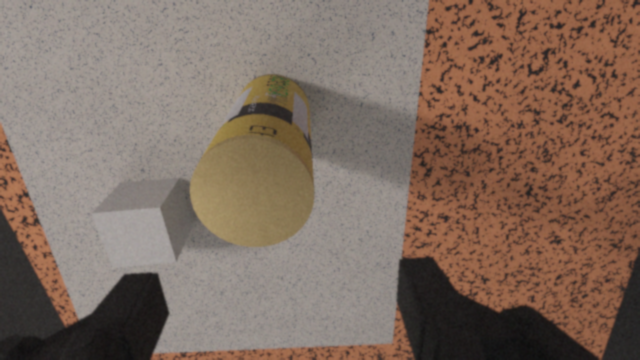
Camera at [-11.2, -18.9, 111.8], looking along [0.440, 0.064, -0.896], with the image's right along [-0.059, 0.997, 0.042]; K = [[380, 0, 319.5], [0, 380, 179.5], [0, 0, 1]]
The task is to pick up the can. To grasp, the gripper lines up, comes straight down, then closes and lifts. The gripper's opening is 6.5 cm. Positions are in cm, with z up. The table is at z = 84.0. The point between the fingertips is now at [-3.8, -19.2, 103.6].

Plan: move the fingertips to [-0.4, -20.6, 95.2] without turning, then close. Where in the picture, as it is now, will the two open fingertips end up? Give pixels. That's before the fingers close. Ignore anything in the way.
[197, 228] and [324, 221]

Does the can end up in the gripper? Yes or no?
No

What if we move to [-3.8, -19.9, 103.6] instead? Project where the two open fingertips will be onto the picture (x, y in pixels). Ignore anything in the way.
[141, 292] and [375, 279]

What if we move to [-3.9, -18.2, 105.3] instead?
[185, 341] and [457, 325]

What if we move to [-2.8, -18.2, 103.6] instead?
[206, 319] and [428, 306]
